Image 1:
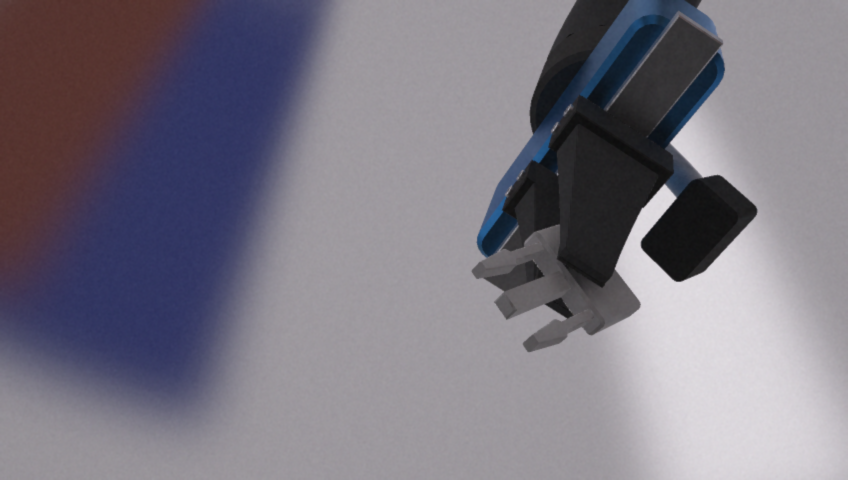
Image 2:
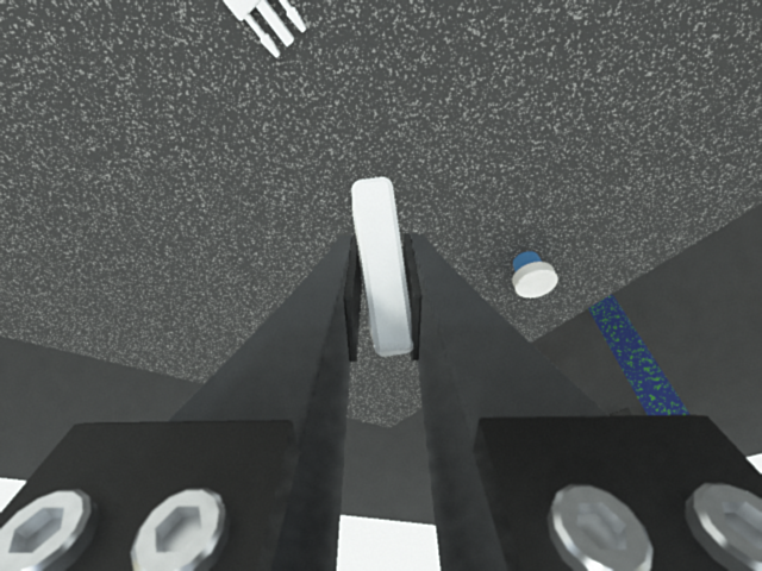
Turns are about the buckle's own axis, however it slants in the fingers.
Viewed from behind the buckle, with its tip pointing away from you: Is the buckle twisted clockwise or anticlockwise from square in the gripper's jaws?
Anticlockwise

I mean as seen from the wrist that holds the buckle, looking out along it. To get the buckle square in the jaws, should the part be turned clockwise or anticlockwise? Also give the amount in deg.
6.9° clockwise

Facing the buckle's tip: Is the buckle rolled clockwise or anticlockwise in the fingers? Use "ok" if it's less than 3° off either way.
Clockwise
